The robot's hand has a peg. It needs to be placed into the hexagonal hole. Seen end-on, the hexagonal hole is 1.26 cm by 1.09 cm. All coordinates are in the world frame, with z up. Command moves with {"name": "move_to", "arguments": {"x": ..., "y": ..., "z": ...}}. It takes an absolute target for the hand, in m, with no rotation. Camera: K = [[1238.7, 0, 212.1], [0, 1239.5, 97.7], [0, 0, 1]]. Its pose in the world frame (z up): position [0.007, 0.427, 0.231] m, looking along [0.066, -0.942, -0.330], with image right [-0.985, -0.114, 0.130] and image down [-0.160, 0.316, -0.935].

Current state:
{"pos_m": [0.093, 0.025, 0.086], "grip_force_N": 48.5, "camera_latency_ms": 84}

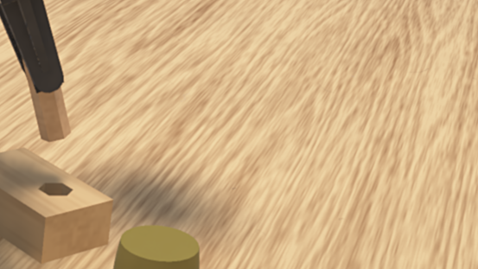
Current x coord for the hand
0.093
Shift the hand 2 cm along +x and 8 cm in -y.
{"name": "move_to", "arguments": {"x": 0.113, "y": -0.055, "z": 0.086}}
